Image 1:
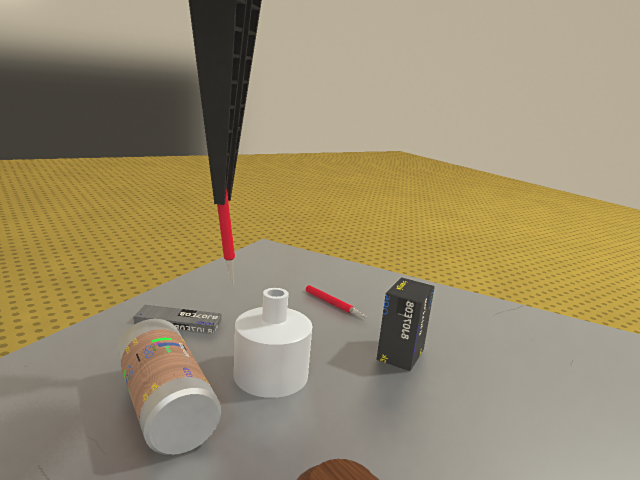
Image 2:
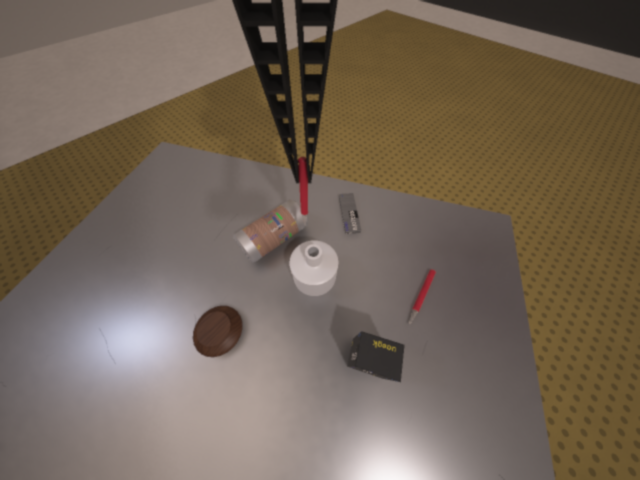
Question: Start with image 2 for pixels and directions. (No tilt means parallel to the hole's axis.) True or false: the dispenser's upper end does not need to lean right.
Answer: true
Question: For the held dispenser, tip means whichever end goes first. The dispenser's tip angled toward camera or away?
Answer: toward
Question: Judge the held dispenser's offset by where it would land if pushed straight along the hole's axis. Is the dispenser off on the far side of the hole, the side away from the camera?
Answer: Yes
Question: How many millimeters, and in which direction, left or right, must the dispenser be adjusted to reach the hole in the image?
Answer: 6 mm, right
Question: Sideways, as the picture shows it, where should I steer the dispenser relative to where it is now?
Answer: Further right
